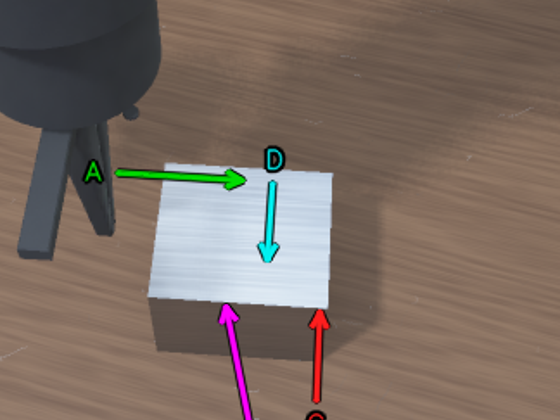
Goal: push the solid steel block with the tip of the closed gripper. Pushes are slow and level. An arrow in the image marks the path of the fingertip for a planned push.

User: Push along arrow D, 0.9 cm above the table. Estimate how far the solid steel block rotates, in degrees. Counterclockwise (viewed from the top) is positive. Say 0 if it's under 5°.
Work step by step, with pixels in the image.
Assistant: The push goes from (272, 183) to (267, 259).
In the image, it goes mostly down.
The center of mass is at (243, 263). Projected to the push's height, it's at (242, 281).
The push's line passes right of the center of mass.
Pushing down, right of the center of mass, turns it clockwise.
Answer: -13
